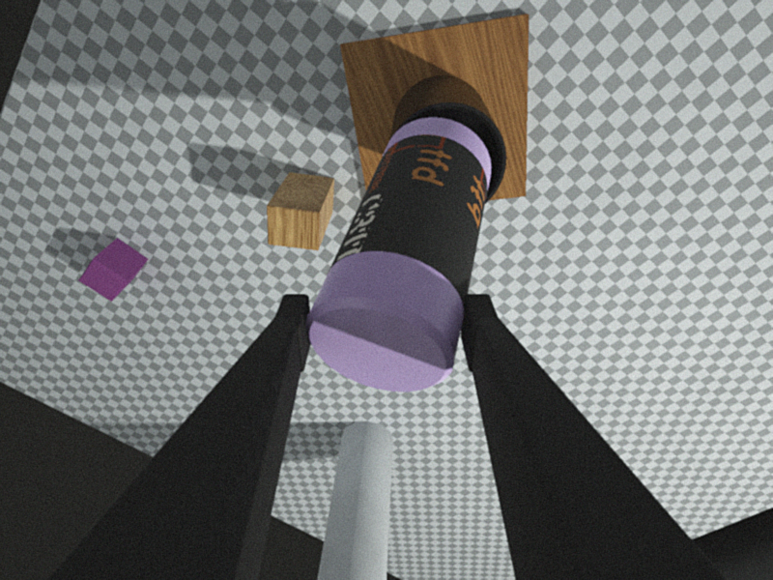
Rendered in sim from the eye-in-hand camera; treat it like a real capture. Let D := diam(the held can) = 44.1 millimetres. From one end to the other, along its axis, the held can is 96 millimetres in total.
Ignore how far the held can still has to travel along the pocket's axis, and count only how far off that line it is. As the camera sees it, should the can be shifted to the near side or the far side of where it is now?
the far side

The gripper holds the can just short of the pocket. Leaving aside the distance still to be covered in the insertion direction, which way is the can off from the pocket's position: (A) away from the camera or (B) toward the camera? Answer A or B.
B

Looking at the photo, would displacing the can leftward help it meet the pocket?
No

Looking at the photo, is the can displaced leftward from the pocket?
Yes

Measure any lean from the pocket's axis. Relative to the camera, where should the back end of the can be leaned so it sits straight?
Toward the camera

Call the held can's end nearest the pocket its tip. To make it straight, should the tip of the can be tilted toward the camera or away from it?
The tip should be tilted 13.3° away from the camera.

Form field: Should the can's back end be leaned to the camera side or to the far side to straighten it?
The back end should be leaned 13.3° to the camera side.

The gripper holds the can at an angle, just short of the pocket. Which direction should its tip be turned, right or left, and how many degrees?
Left, 14.1 degrees

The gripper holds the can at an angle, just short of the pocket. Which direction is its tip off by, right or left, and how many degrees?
Right, 14.1 degrees
